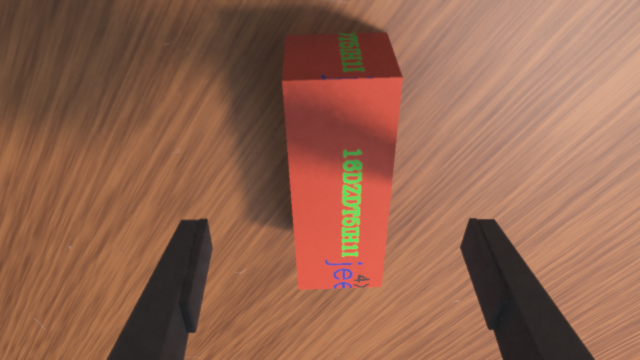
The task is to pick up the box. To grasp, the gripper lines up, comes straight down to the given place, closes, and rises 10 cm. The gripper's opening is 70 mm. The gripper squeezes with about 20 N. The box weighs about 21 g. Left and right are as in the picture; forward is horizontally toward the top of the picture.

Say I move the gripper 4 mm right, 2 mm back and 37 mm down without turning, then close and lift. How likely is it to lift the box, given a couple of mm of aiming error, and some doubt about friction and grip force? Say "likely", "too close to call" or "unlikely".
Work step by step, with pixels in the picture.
Open fingertips: [241, 157] and [446, 158]
Their height above the table: 13 mm
Way in: clear.
The fingers overlap it by 17 mm from their tips.
Width at the pads: 31 mm
Once gripped, the pads press on it head-on.
Weight: about 21 g
Center of mass: [338, 173], 5 mm horizontally from the middle of where it's gripped
The pads can hold that.
Answer: likely

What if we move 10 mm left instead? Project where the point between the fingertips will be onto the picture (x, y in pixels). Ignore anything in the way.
[300, 233]

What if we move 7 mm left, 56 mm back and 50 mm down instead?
[312, 239]

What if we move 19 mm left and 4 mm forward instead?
[270, 224]

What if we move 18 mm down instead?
[335, 190]

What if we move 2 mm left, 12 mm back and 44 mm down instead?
[325, 167]

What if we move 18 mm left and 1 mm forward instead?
[274, 232]

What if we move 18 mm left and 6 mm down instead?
[274, 219]
